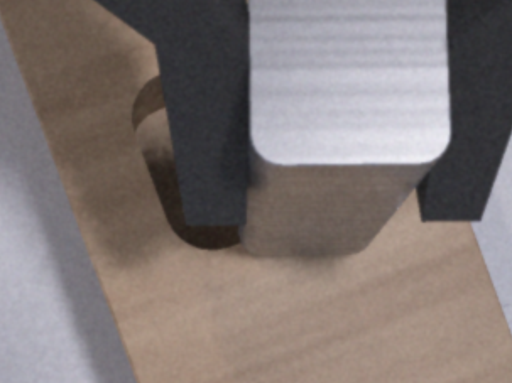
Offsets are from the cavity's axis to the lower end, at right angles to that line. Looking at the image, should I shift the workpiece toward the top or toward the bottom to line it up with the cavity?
Shift it toward the top of the image.
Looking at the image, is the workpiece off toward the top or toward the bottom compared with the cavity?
It's off toward the bottom of the image.
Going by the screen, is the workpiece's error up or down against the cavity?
The error is down on the screen.
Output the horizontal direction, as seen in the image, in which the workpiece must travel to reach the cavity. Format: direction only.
left
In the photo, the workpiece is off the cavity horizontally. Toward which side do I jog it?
The left side
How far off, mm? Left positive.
-8.3 mm
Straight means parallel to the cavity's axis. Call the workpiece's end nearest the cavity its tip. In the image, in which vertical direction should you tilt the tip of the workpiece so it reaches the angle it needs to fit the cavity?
Up
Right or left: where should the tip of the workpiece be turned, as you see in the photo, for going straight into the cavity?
left
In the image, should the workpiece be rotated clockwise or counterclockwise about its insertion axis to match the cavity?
counterclockwise
